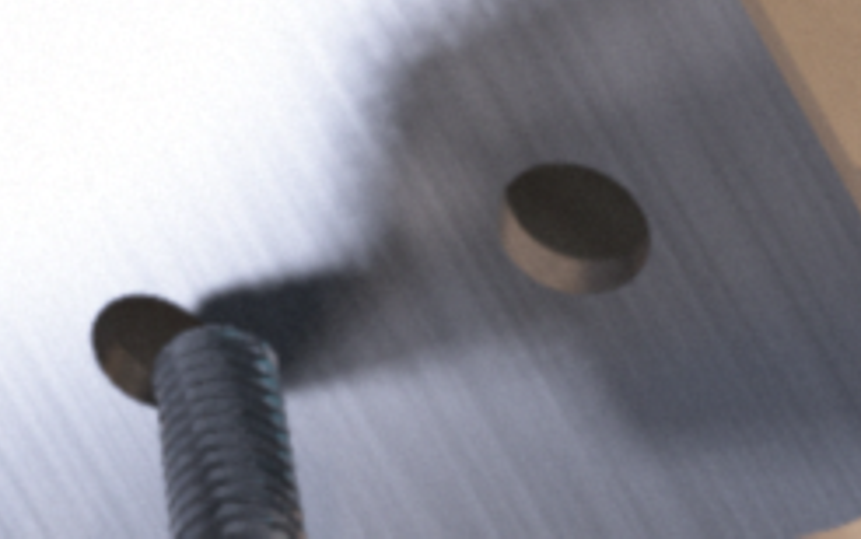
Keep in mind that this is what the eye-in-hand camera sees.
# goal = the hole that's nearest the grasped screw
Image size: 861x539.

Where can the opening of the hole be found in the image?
(154, 352)

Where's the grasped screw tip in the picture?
(215, 370)

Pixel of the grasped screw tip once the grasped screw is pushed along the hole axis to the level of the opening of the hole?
(222, 355)

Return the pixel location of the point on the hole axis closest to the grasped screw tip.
(147, 367)

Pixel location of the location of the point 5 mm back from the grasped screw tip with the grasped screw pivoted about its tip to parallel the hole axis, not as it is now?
(187, 439)

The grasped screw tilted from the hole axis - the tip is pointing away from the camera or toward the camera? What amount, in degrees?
Toward, 1.4°

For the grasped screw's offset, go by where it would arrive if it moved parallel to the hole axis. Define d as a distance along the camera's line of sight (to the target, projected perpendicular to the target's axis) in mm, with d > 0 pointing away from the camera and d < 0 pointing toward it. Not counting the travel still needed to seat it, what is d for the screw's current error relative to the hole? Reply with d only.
-2
